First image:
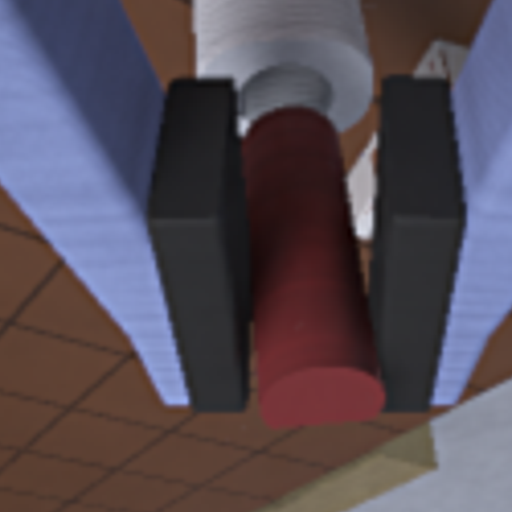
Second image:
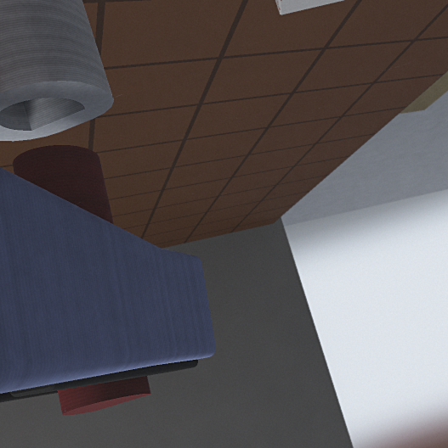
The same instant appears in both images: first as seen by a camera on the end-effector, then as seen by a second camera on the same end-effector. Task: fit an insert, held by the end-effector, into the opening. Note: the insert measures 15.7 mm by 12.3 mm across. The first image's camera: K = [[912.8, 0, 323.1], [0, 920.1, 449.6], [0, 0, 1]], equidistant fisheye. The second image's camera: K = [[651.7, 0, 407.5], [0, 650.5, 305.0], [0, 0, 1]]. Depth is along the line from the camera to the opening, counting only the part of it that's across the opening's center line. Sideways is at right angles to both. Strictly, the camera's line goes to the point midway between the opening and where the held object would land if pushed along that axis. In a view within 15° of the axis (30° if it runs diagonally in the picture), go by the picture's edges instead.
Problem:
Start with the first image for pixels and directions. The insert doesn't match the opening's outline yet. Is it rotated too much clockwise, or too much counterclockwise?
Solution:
It's rotated too much counterclockwise.

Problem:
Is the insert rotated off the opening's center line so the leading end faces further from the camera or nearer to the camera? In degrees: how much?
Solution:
Further, 9 deg

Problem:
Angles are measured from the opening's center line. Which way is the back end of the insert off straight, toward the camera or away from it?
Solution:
Toward the camera, by 9°.
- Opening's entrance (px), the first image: [285, 99]
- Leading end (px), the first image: [290, 144]
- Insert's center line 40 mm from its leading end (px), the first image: [314, 341]
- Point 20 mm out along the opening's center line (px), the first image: [295, 192]
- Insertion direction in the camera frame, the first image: [-0.10, -0.92, 0.38]
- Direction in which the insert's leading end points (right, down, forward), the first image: [-0.10, -0.85, 0.52]
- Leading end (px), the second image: [57, 162]
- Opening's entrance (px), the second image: [41, 114]
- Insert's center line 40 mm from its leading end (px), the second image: [97, 354]
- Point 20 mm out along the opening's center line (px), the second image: [72, 209]
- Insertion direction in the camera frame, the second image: [-0.30, -0.95, -0.01]
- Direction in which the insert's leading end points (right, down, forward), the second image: [-0.26, -0.96, 0.13]
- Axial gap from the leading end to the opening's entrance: 10 mm
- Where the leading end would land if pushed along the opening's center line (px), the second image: [42, 114]
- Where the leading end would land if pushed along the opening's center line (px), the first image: [285, 100]

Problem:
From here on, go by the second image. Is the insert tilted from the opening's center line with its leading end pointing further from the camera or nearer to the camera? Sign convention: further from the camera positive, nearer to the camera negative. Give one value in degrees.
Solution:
7
